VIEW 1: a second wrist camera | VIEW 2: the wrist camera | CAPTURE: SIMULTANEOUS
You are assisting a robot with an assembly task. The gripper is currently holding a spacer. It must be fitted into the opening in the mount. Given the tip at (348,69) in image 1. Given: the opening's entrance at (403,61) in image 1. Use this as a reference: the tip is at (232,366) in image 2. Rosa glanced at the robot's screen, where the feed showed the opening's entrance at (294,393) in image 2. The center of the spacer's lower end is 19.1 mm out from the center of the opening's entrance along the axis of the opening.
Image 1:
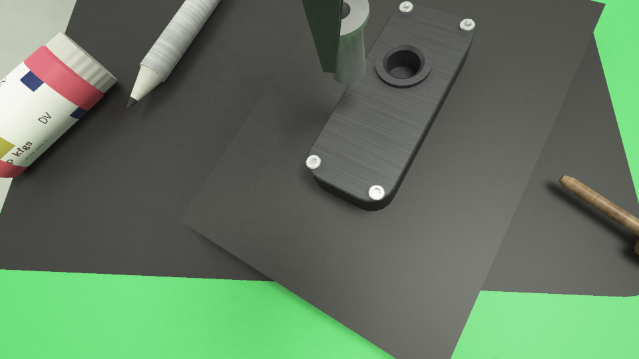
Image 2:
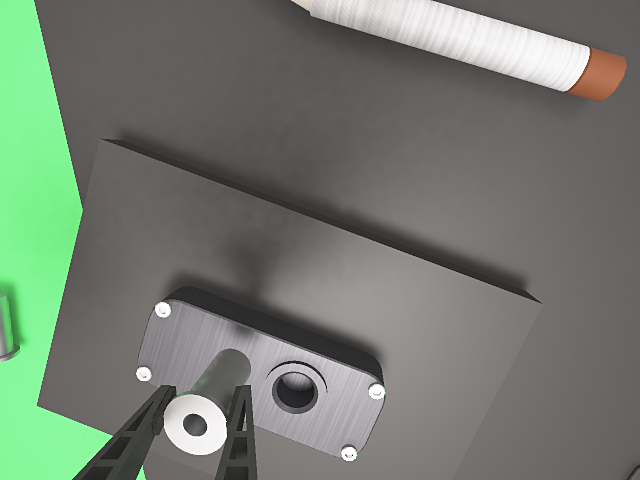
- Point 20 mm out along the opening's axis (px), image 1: (406,29)
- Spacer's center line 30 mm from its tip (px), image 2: (198,420)
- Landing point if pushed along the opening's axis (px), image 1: (352,95)
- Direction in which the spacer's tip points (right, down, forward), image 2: [0.14, -0.19, 0.97]
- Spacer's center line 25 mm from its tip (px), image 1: (341,26)
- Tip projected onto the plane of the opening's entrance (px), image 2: (245,342)

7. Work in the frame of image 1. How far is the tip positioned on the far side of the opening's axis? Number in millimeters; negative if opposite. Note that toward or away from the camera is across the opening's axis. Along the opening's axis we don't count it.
-16.9

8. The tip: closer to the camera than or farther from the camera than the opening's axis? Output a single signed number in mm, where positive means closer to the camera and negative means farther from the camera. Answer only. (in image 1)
16.9

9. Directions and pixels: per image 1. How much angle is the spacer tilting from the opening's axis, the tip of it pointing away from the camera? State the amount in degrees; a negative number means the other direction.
2.5

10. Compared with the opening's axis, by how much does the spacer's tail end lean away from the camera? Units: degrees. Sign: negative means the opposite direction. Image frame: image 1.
-2.5
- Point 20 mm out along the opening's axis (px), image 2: (287,424)
